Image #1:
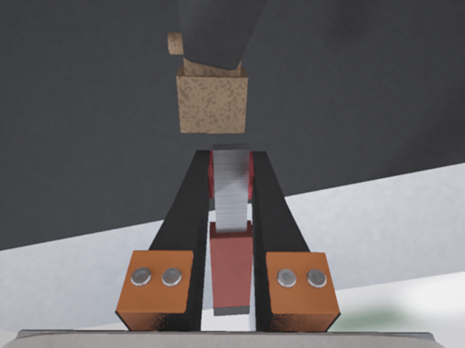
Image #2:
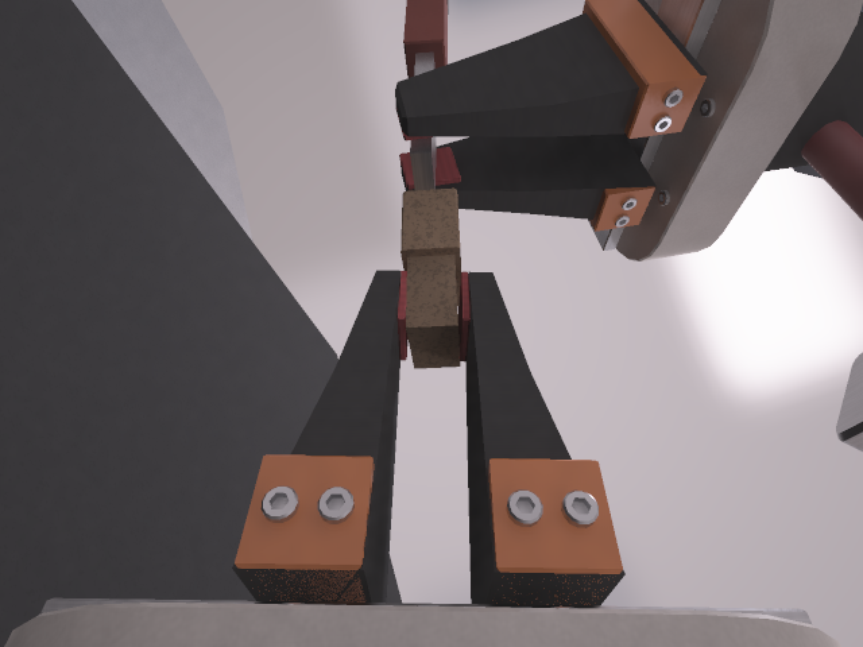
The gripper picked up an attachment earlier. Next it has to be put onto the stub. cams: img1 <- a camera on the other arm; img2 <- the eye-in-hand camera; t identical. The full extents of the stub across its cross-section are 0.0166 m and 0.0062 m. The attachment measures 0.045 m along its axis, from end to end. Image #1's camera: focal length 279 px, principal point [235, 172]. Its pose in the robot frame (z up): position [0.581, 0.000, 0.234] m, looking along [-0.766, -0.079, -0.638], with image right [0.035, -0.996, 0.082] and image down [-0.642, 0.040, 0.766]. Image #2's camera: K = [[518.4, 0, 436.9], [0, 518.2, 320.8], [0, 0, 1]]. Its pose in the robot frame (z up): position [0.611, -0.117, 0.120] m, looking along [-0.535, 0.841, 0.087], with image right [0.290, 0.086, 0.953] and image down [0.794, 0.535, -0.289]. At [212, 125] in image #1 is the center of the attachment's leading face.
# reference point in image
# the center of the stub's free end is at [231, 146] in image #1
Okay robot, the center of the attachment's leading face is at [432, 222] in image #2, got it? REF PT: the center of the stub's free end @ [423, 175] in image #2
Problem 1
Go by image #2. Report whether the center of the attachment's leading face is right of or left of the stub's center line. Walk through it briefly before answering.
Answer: Leading end at [432, 222], stub at [423, 175]
Gap along the axis ≈ 11.7 mm
Pushed straight on, it lands at [433, 194]
Its miss has a component of 10.7 px right
Scale that way ≈ 3.24 px/mm
Offset = 10.7 / 3.24 = 3.3 mm
Answer: right
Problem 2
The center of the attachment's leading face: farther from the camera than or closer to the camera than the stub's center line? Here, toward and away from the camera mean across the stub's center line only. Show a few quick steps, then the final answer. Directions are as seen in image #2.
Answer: Image #2: leading end at [432, 222], stub at [423, 175]
Image #1: leading end at [212, 125], stub at [231, 146]
Let g be the gap along the axis, d the offset away from image #2's camera, and s the offset to the right in image #2
s ≈ 3.3 mm
In image #2 it looks 13.5 mm out along the axis: 0.67 g + 0.74 d - 0.01 s = 13.5
In image #1 it looks -7.8 mm across the axis (right is positive): -1.0 d - 0.05 s = -7.8
Solving: g = 11.8 mm, d = 7.6 mm
Answer: farther
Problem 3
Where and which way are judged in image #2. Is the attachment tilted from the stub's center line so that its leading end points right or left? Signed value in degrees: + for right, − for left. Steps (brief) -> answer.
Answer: Leading end at [432, 222]
30 mm back along its center line: [434, 301]
If it were straight, that would be at [431, 304]
The difference has a component of 2.8 px right
At about 3.69 px/mm, that's 2.8 / 3.69 = 0.8 mm
Its rear end leans asin(0.8 / 30) = 2° that way, so its leading end points left
Answer: -2
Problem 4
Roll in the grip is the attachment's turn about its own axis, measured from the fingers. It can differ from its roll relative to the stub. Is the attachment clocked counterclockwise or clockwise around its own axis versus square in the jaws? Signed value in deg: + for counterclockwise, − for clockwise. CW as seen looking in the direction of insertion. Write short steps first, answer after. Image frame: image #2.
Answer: Across its leading end, its midline runs from [407, 223] to [458, 220]
Square in the fingers, that would run from [407, 222] to [458, 222]
So it's rolled about 5° counterclockwise
Answer: 5
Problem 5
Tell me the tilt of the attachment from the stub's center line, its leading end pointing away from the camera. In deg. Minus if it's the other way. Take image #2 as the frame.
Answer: 2
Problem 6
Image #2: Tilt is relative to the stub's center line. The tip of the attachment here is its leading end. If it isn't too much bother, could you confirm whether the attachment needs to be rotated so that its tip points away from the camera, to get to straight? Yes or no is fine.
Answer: No
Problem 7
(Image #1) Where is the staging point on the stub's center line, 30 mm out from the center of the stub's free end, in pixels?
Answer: [231, 80]
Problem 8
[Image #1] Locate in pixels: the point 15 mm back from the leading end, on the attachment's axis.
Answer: [212, 90]
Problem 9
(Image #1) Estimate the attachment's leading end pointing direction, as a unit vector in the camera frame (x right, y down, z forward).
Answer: [-0.04, 0.83, 0.56]
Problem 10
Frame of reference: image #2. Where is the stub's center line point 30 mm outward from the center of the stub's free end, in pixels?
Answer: [420, 252]
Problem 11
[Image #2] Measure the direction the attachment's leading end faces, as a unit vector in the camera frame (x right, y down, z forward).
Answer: [-0.02, -0.83, 0.56]
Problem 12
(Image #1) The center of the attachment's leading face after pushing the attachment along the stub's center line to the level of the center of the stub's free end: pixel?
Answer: [213, 149]
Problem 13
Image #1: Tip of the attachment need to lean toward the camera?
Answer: Yes
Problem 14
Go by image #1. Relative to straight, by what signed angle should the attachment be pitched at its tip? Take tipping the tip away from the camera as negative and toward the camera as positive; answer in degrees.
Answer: +2°
